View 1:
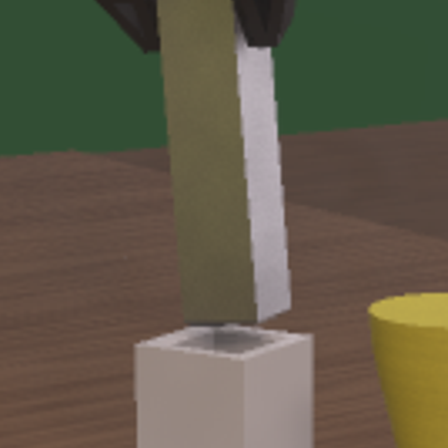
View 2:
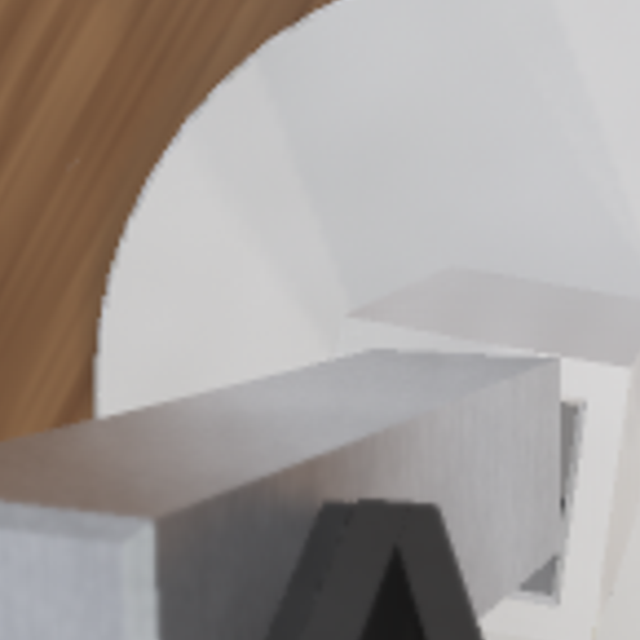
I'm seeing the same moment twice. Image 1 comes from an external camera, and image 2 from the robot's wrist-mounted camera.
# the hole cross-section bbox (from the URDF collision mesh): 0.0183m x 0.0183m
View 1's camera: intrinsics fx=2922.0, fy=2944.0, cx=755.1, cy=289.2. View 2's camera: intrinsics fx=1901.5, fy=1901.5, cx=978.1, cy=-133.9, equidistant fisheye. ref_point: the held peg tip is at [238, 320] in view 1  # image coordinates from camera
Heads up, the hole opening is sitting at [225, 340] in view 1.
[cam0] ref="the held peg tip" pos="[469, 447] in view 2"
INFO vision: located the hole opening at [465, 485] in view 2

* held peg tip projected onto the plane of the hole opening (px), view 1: [238, 336]
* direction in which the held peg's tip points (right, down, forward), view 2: [0.00, 0.16, 0.99]
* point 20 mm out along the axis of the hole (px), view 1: [225, 247]
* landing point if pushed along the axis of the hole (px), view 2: [475, 440]
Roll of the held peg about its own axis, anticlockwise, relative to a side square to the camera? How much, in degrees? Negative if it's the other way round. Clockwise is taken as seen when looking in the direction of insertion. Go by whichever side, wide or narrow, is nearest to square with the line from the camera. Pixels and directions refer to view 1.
-26
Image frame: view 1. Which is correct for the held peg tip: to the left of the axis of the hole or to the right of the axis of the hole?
right
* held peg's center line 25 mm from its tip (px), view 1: [228, 203]
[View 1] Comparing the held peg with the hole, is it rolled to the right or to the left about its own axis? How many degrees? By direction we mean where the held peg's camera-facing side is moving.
9° right
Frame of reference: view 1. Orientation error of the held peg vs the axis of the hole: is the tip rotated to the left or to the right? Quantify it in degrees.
5° right
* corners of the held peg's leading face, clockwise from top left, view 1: [191, 326], [221, 315], [285, 314], [255, 325]
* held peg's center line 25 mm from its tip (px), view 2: [384, 490]
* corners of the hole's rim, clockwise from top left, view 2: [380, 369], [577, 406], [551, 598], [356, 561]
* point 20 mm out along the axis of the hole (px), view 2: [426, 532]
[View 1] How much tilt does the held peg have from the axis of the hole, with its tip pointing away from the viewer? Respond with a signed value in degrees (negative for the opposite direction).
-4
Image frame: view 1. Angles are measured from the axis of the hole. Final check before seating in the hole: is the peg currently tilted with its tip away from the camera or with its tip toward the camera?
It is tilted with its tip 4° toward the camera.
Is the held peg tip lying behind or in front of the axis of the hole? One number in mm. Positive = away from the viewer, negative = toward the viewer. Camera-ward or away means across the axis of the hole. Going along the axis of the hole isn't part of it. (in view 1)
3
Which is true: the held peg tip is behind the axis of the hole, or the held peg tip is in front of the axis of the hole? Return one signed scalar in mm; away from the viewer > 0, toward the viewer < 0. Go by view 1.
3
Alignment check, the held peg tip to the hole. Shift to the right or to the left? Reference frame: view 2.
left
